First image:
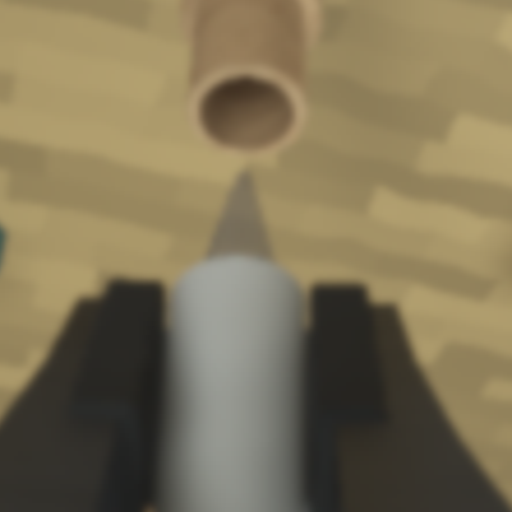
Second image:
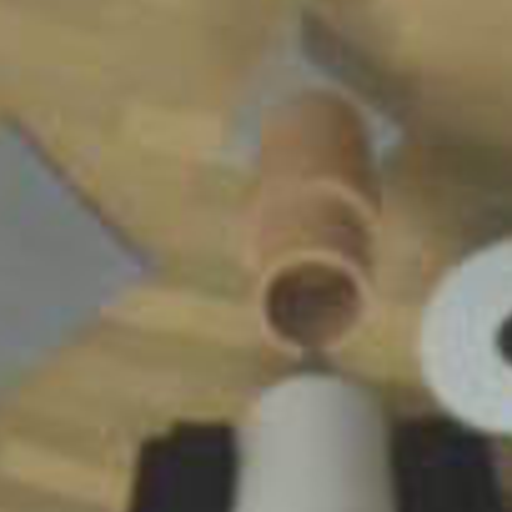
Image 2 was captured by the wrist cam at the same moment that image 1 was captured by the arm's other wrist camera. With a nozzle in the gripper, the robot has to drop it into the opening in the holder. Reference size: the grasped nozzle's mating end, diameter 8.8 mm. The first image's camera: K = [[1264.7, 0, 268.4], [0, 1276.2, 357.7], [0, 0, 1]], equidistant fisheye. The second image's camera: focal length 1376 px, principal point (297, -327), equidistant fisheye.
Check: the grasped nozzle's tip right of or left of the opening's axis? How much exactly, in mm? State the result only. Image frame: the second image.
0.0 mm

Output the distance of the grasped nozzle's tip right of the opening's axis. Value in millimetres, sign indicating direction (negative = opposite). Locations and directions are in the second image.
0.0

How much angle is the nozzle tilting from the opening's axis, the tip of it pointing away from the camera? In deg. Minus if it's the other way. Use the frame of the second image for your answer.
0
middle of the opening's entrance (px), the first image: (246, 113)
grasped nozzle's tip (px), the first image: (243, 176)
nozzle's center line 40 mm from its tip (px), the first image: (230, 491)
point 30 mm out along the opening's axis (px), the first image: (237, 313)
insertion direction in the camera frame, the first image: [0.02, -0.77, 0.63]
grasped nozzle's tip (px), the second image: (313, 349)
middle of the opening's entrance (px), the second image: (313, 305)
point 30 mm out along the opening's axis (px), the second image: (315, 440)
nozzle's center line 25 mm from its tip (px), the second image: (315, 474)
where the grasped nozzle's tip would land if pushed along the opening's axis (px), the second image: (313, 307)
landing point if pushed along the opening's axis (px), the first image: (246, 112)
